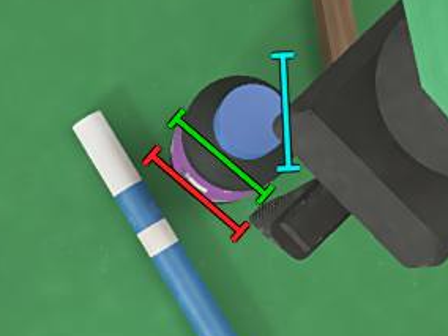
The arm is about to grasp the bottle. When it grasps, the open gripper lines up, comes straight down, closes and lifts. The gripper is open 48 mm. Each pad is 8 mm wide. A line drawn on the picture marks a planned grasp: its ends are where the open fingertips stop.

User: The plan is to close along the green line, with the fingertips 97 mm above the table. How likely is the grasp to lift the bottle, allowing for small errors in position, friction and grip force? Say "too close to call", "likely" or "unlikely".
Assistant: unlikely
